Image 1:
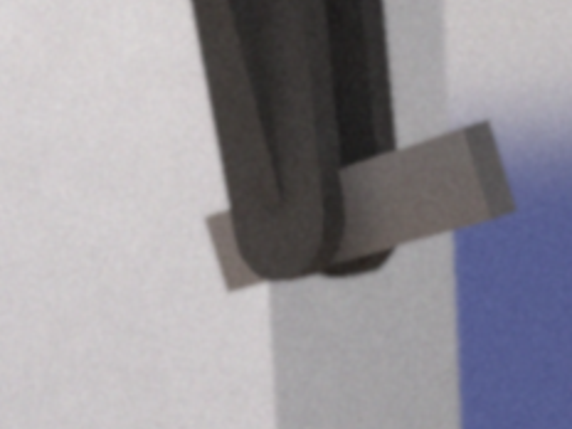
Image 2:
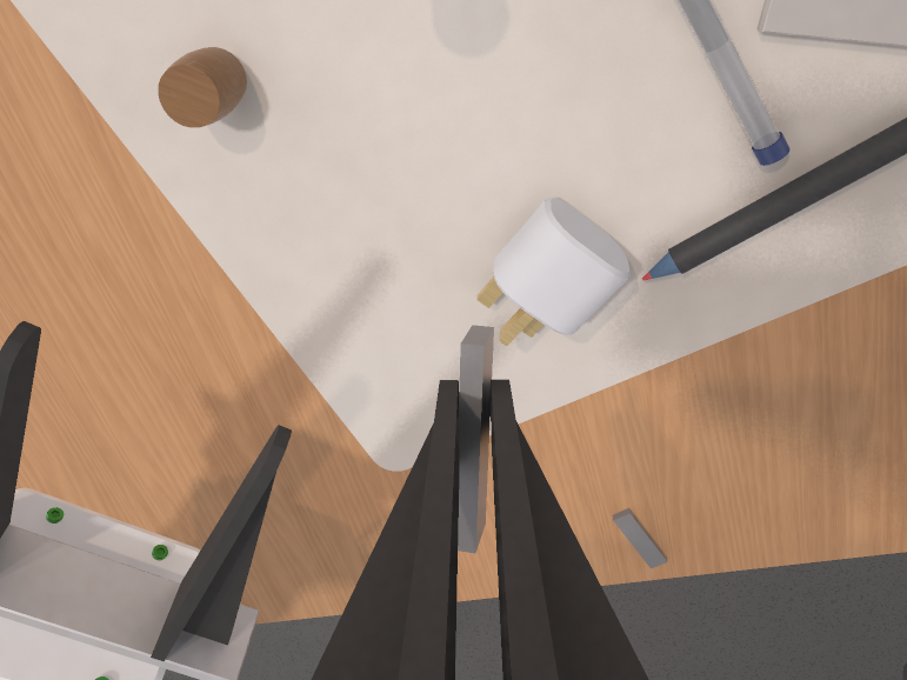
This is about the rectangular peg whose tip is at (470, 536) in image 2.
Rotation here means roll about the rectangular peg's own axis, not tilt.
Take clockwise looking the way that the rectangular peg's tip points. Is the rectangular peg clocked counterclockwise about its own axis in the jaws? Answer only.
No
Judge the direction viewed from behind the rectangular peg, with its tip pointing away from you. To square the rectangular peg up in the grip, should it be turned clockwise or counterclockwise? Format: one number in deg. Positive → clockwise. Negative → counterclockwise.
-12
